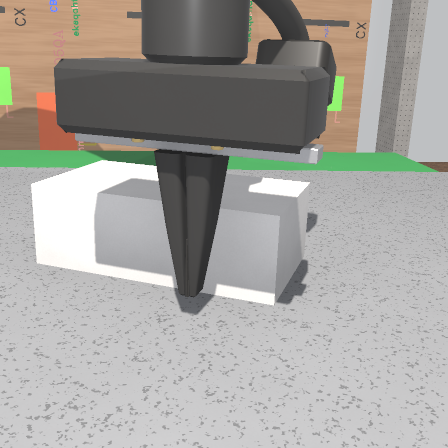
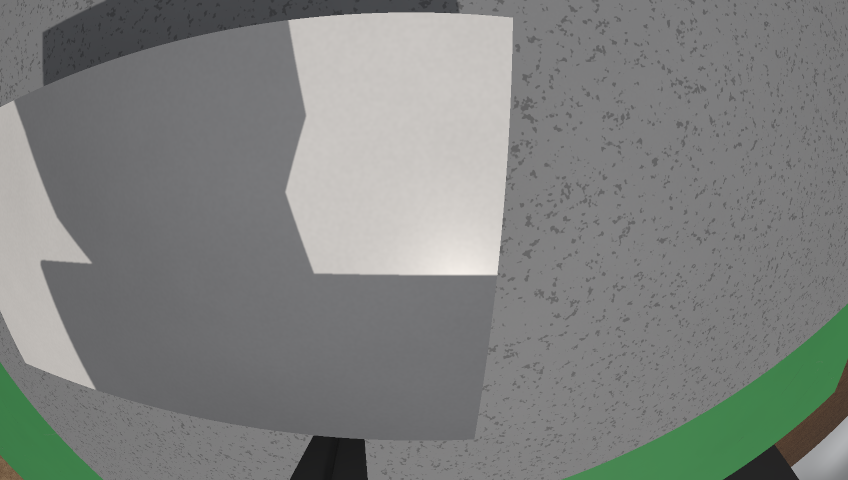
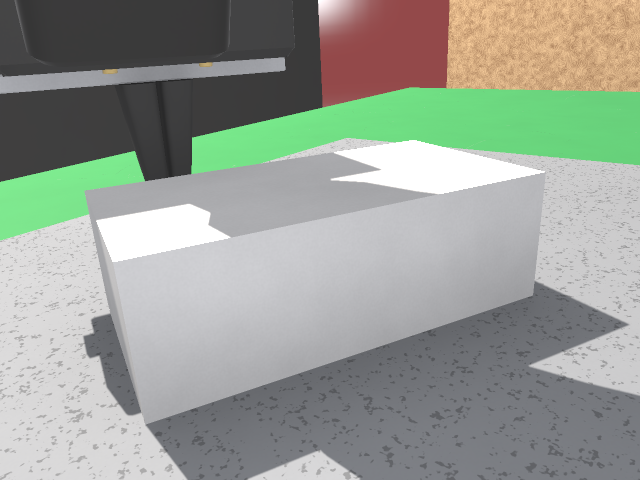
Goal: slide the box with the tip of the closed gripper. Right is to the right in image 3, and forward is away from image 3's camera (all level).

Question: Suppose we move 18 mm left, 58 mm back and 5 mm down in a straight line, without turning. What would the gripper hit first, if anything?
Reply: The box
